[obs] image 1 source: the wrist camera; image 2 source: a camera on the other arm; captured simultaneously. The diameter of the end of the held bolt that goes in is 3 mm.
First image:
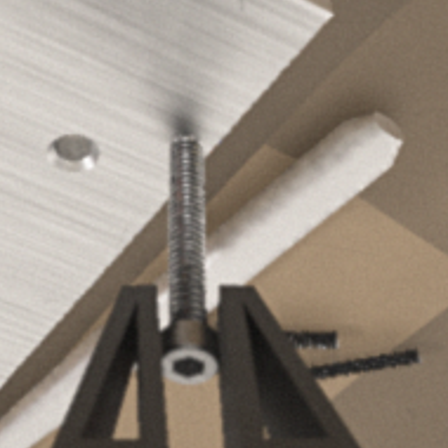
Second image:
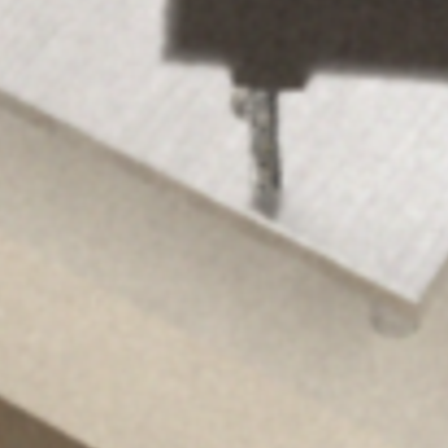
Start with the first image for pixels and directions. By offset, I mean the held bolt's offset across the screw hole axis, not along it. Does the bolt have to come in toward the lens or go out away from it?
out
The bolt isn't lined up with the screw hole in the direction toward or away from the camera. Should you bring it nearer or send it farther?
Farther
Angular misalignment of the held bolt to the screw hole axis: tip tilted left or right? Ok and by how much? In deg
3 deg right
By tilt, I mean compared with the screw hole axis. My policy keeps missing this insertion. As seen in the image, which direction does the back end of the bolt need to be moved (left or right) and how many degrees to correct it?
Right, 3 degrees
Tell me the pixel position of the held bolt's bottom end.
(186, 146)
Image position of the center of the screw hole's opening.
(73, 153)
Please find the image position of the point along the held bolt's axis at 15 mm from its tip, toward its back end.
(187, 282)
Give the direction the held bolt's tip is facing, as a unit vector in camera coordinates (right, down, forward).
[0.05, -0.61, 0.79]
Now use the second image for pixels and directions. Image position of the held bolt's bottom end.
(267, 186)
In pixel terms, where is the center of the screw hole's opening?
(254, 103)
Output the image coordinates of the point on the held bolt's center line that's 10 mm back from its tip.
(263, 113)
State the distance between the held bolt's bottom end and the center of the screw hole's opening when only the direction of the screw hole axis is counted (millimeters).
1
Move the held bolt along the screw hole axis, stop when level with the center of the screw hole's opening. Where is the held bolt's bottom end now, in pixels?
(267, 191)
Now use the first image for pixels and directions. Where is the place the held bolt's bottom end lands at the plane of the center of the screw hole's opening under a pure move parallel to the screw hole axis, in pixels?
(185, 140)
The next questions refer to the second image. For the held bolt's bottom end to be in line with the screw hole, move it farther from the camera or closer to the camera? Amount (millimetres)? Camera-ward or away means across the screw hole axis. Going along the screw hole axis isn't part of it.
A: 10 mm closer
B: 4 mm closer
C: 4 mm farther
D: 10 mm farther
D
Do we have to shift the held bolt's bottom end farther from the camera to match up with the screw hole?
Yes
